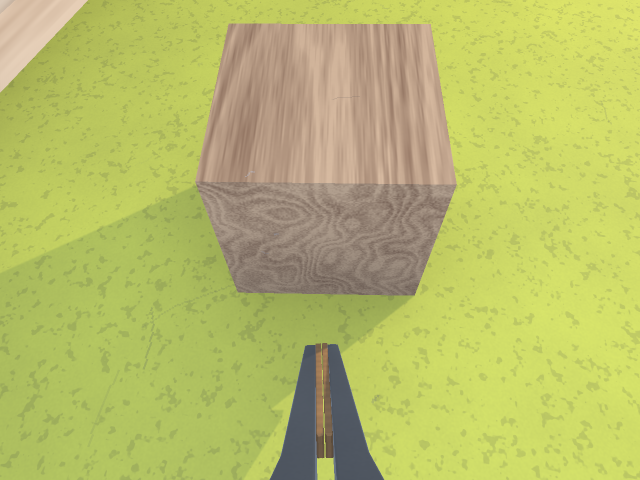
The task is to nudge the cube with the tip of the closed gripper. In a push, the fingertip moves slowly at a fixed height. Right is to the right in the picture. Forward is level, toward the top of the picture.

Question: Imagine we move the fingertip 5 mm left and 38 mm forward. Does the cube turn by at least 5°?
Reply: Yes.

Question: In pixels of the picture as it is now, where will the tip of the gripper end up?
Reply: (305, 228)

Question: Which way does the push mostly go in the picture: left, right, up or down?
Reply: up

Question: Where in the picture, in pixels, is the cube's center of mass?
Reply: (327, 168)
